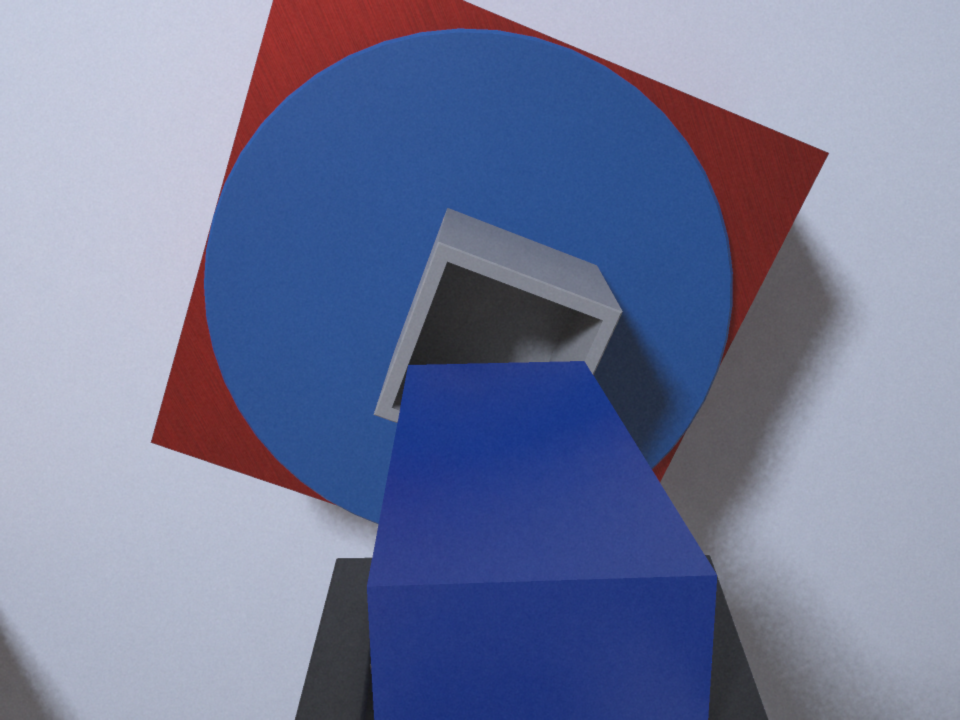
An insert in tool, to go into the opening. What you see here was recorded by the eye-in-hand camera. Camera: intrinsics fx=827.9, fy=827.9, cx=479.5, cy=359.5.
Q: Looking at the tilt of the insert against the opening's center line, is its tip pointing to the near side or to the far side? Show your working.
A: Tip at (497, 446)
50 mm back along its center line: (516, 566)
If it were straight, that would be at (501, 592)
The difference has a component of 24.0 px to the near side
At about 5.81 px/mm, that's 24.0 / 5.81 = 4.1 mm
Its rear end leans asin(4.1 / 50) = 5° that way, so its tip points to the far side
Answer: Far side
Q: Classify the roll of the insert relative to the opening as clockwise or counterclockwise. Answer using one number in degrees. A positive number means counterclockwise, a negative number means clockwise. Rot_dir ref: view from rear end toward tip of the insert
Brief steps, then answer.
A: Across its tip, its midline runs from (411, 448) to (583, 443)
Matched to the opening, that would run from (416, 417) to (576, 473)
So it's rolled about 22° counterclockwise
Answer: 22
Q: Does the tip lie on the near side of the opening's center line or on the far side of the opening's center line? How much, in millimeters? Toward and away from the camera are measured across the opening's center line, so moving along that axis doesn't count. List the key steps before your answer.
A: Tip at (497, 446), opening at (495, 364)
Gap along the axis ≈ 34.4 mm
Pushed straight in, it lands at (495, 385)
Its miss has a component of 20.2 px to the far side
Scale that way ≈ 3.86 px/mm
Offset = 20.2 / 3.86 = 5.2 mm
Answer: 5.2 mm to the far side
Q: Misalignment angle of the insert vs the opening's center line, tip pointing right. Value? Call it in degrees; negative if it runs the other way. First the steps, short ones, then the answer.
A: Tip at (497, 446)
50 mm back along its center line: (516, 566)
If it were straight, that would be at (501, 592)
The difference has a component of 15.6 px right
At about 6.8 px/mm, that's 15.6 / 6.8 = 2.3 mm
Its rear end leans asin(2.3 / 50) = 3° that way, so its tip points left
Answer: -3
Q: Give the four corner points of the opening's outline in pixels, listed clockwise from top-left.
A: (447, 261), (603, 320), (539, 460), (391, 407)
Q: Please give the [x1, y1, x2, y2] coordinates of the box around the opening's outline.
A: [391, 261, 603, 460]
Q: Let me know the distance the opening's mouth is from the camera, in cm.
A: 20.0 cm
